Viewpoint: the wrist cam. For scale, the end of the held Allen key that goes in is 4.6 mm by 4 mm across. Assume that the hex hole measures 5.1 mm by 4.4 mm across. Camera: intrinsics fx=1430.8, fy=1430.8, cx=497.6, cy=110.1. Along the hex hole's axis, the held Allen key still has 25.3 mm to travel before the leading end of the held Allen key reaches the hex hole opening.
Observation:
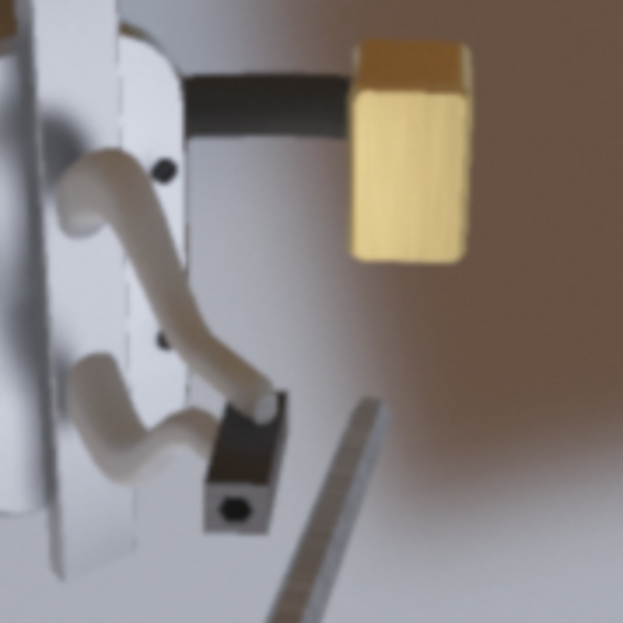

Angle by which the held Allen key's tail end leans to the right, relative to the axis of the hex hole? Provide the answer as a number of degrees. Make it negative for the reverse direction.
-7
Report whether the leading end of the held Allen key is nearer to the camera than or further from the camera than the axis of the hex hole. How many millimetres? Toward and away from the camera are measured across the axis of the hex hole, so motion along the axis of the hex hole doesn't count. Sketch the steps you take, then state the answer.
Tip at (372, 413), hex hole at (235, 509)
Gap along the axis ≈ 25.3 mm
Pushed straight in, it lands at (384, 301)
Its miss has a component of 229.1 px nearer to the camera
Scale that way ≈ 6.49 px/mm
Offset = 229.1 / 6.49 = 35.3 mm
Final answer: 35.3 mm nearer
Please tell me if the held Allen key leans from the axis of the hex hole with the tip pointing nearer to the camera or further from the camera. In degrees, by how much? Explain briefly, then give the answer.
If it were straight, the held Allen key would be seen about 34° from end-on
It's seen about 25° from end-on
Its tail end leans 34 - 25 = 9° nearer to the camera, so its tip points further from the camera
Final answer: 9° further
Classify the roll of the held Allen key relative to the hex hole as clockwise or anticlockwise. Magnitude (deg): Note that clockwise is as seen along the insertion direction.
Unclear from this view: probably between 19° clockwise and 10° anticlockwise. A closer look or another angle would help.
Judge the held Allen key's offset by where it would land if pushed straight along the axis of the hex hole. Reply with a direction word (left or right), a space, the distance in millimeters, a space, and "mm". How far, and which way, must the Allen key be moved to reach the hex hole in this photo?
left 14.2 mm
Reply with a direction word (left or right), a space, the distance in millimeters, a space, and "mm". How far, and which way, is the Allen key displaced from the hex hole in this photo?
right 14.2 mm
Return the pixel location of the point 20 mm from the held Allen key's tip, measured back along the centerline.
(340, 498)
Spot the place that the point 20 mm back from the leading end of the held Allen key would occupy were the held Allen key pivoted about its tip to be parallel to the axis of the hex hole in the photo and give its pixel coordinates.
(359, 528)
